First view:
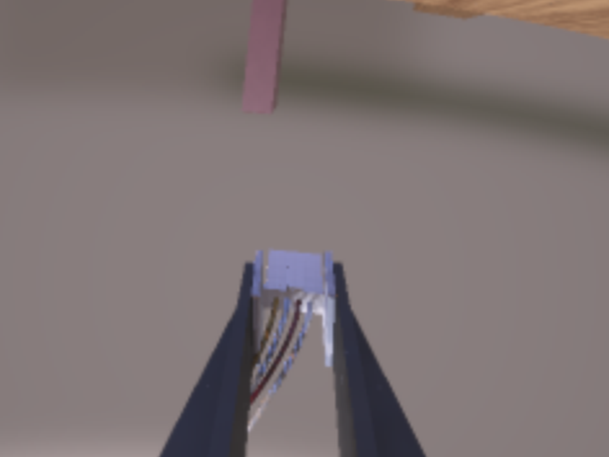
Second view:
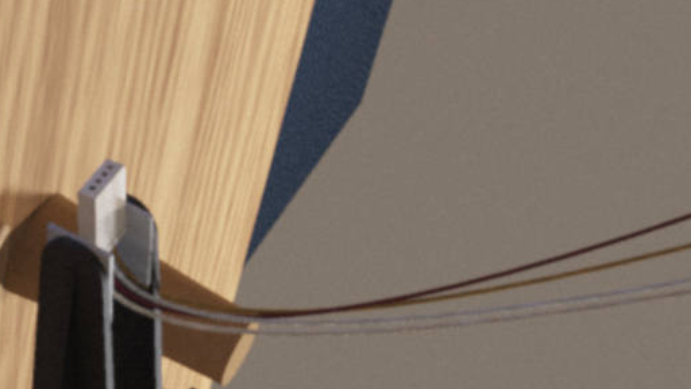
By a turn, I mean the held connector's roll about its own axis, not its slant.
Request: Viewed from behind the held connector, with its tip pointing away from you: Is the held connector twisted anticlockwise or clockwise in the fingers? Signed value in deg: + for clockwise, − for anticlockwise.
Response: 5.9
